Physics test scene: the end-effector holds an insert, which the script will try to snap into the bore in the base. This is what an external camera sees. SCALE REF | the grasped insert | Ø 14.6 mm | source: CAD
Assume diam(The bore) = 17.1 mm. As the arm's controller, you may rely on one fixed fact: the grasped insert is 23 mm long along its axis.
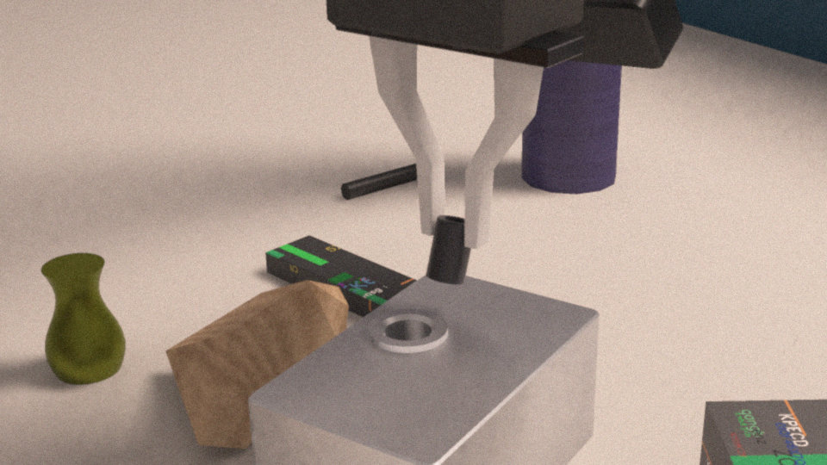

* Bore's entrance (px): (408, 327)
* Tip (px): (445, 278)
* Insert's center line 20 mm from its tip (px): (455, 226)
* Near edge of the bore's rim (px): (407, 338)
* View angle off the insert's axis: 76°
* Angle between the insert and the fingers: 17°
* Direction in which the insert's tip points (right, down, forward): [-0.18, 0.96, 0.20]
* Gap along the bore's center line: 12.1 mm
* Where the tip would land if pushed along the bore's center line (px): (445, 307)
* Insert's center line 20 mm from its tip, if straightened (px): (444, 229)

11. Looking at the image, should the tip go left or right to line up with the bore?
Left

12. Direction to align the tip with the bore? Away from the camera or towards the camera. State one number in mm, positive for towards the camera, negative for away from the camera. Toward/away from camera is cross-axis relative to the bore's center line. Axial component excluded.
14.8

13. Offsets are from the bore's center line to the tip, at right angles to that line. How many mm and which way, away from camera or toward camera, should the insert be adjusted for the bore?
14.8 mm toward the camera.

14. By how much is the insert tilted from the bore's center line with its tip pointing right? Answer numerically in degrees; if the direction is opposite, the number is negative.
-12

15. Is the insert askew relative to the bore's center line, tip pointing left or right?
Left

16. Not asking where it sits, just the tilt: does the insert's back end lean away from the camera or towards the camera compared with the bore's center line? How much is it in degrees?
Away, 12°

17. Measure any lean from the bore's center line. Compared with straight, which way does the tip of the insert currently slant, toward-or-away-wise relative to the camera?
Toward the camera
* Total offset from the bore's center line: 20.3 mm
